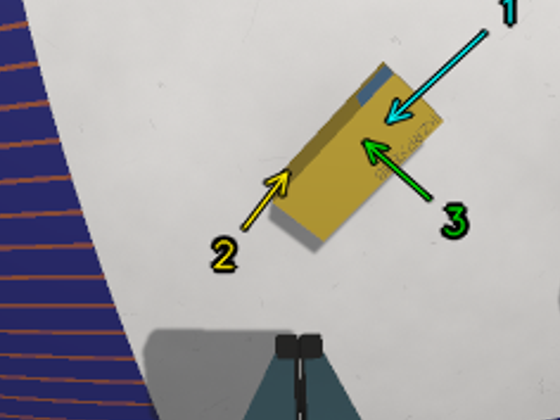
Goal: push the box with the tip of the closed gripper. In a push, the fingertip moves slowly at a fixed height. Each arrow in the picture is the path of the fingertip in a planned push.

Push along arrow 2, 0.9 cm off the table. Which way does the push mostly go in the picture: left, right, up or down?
up

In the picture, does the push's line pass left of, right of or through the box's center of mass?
Left of it

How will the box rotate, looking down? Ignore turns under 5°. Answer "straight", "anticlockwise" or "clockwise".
clockwise
